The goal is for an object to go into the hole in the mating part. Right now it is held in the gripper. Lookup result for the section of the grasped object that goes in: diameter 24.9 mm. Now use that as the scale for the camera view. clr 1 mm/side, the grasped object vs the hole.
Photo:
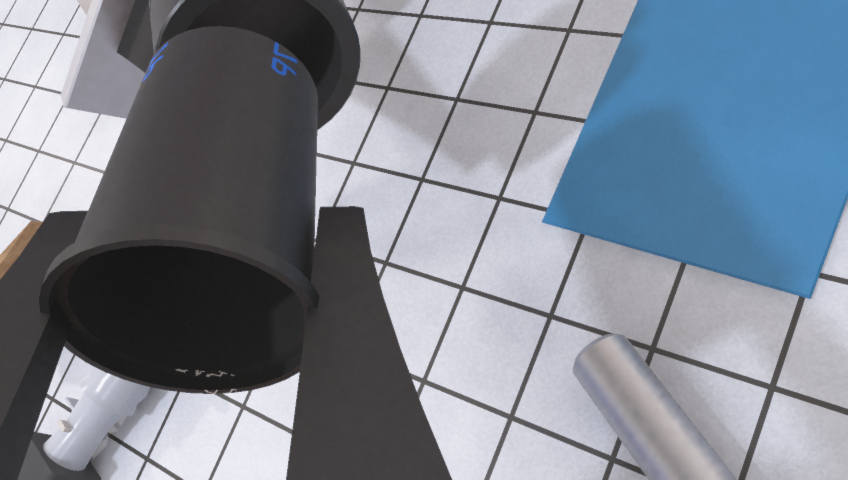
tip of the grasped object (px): (233, 96)
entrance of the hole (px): (261, 66)
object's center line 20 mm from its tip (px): (213, 196)
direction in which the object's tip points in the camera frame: [-0.02, -0.77, 0.64]
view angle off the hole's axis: 31 degrees
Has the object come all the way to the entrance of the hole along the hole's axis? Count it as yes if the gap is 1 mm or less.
no
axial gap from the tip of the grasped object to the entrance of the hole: 14.6 mm
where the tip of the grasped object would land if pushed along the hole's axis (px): (223, 48)
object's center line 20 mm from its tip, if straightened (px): (251, 178)
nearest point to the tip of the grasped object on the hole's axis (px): (275, 115)
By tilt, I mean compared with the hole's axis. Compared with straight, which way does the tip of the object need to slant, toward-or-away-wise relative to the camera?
Away from the camera
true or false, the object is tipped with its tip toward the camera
true
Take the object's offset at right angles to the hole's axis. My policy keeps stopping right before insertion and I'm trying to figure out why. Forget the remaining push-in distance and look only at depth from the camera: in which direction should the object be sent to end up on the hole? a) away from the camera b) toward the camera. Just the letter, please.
a
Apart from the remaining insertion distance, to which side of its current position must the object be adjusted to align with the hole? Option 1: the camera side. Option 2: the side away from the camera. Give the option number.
2
